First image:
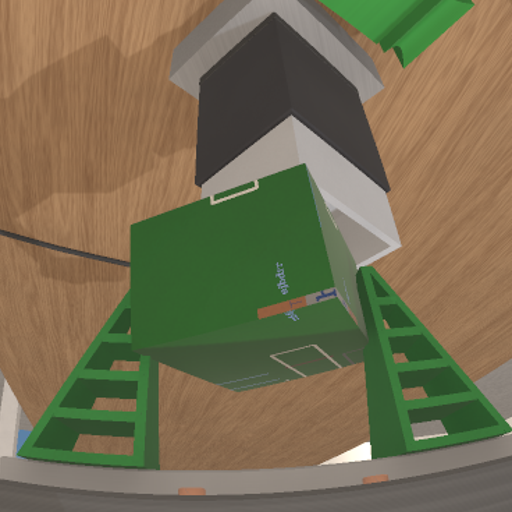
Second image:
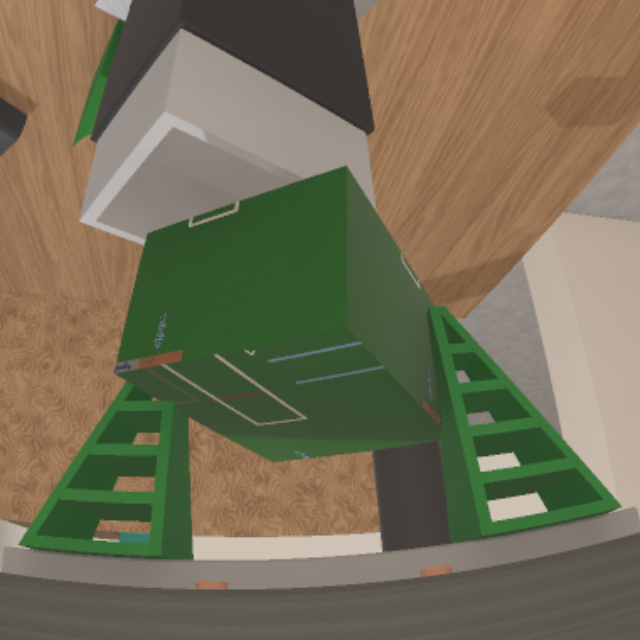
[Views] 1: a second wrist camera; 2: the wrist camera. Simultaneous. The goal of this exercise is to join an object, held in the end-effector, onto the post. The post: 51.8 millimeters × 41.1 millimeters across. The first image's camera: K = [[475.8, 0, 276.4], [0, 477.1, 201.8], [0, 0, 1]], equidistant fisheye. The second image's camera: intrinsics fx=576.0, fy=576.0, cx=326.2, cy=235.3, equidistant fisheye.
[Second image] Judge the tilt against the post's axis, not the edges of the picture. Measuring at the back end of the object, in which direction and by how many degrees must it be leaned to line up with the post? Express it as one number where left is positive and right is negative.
-5°

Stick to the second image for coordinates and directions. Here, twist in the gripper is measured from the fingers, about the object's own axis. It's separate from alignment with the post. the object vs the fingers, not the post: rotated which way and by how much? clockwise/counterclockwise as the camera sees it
counterclockwise, 26°

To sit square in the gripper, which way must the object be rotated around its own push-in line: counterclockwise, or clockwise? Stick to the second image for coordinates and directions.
It must be rotated clockwise, by 26 degrees.

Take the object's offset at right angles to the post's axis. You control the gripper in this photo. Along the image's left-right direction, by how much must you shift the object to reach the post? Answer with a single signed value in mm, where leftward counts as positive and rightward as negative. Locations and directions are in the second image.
+17.9 mm

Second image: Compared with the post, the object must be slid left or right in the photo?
Left

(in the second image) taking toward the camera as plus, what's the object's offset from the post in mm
-11.1 mm

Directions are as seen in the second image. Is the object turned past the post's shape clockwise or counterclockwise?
clockwise

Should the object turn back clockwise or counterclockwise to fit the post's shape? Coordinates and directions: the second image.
counterclockwise

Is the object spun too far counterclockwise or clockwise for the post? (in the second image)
Clockwise

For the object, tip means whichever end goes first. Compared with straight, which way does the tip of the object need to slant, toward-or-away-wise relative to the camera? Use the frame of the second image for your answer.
Toward the camera

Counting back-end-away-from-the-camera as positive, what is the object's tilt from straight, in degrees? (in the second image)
-5 degrees
